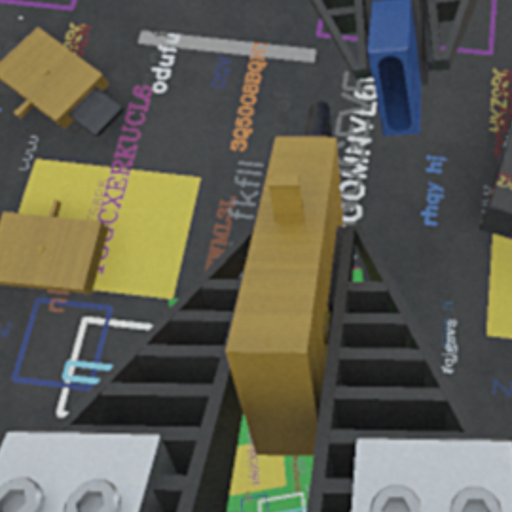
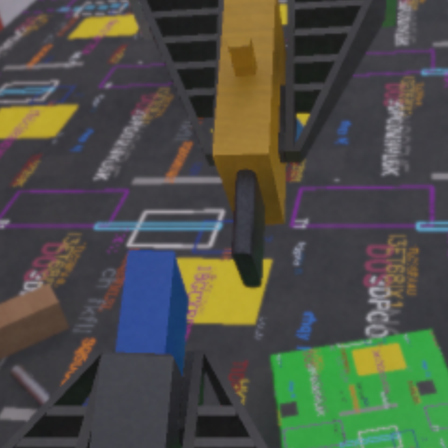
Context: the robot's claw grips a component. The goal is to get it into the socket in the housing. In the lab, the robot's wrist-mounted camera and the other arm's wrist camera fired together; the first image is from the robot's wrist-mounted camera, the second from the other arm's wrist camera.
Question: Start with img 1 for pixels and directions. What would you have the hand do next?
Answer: Twist the component 6 degrees counterclockwise, as seen from its rear end. Shift the component 12.1 mm right and 8.2 mm to the near side. Then slide it straight in.

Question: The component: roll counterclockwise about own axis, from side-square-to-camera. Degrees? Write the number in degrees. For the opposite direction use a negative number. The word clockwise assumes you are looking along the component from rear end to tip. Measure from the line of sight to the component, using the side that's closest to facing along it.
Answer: 11
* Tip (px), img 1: (322, 133)
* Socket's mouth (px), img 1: (395, 95)
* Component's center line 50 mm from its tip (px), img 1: (282, 389)
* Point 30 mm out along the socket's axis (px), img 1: (389, 221)
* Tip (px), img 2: (247, 271)
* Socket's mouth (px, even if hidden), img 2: (161, 274)
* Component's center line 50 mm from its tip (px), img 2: (259, 39)
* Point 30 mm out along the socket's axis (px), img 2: (177, 120)
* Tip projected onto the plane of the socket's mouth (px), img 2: (246, 288)
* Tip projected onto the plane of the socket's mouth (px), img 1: (324, 122)
